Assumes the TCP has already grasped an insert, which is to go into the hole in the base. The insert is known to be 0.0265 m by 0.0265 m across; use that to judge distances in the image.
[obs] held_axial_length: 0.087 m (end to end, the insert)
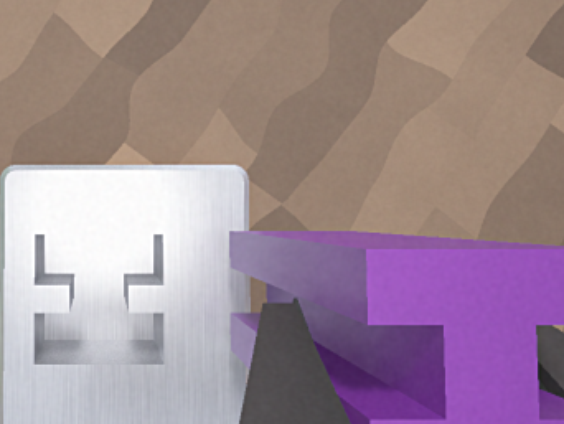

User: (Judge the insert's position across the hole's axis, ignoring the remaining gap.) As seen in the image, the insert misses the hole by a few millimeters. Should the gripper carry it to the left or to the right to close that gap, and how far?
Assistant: To the left, 43 mm
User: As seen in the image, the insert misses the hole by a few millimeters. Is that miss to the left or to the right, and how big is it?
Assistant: To the right, 43 mm
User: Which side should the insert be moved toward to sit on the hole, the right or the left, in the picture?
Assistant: left
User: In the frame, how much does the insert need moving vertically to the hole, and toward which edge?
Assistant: 3 mm, toward the bottom edge
